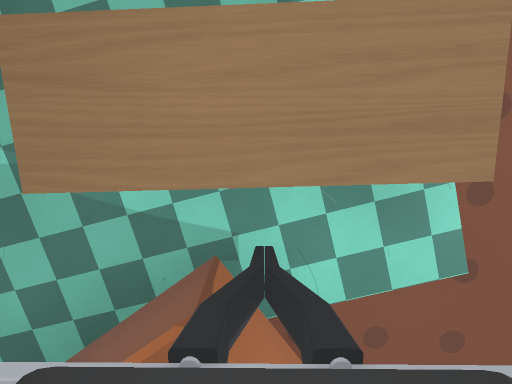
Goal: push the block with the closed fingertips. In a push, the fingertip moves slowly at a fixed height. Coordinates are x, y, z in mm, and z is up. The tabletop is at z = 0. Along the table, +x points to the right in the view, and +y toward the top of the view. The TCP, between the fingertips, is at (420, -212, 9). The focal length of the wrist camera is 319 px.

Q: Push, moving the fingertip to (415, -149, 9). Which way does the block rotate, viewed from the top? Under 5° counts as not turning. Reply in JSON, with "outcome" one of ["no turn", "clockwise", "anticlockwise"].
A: {"outcome": "no turn"}

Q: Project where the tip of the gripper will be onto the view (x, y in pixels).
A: (255, 126)
